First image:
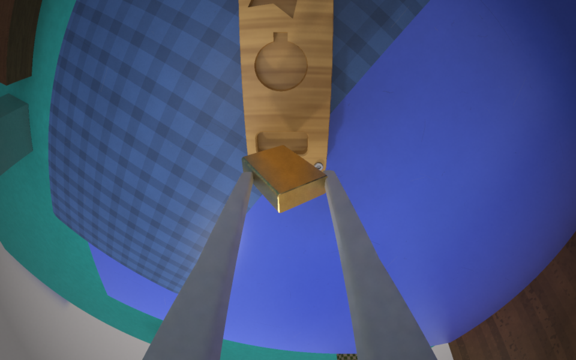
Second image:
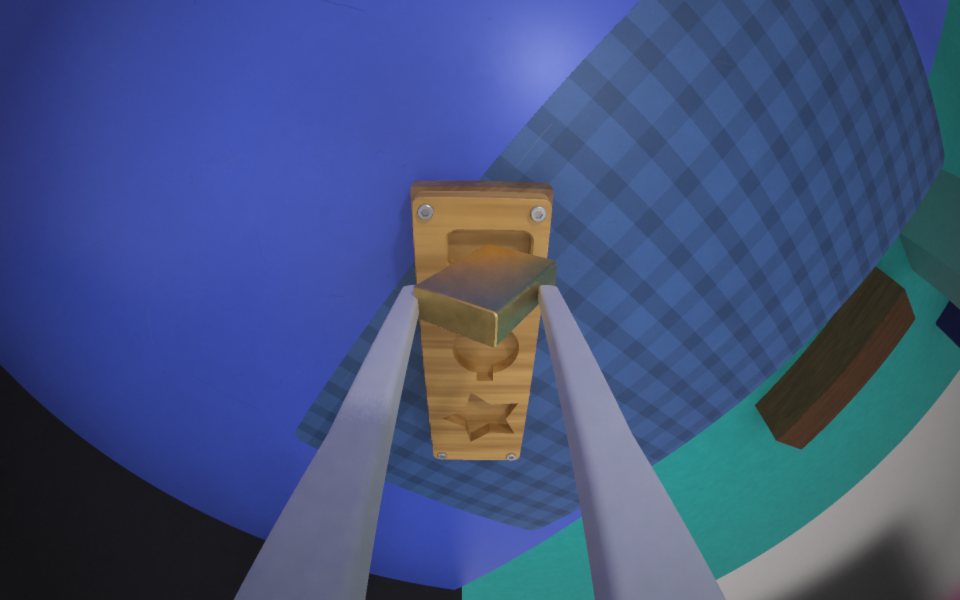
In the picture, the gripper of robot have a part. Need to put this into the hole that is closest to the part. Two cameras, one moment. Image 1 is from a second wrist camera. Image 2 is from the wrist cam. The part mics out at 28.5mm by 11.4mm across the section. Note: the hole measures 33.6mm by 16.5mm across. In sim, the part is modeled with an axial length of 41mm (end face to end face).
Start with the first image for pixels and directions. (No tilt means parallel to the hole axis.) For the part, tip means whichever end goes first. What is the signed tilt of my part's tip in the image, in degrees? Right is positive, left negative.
-32.5°
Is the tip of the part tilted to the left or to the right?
The tip is tilted to the left.
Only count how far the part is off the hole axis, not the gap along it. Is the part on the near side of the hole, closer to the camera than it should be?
No
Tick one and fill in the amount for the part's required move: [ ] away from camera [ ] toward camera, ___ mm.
Toward camera, 4 mm
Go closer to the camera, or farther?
Closer.
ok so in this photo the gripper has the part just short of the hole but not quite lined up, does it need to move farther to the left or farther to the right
farther to the right
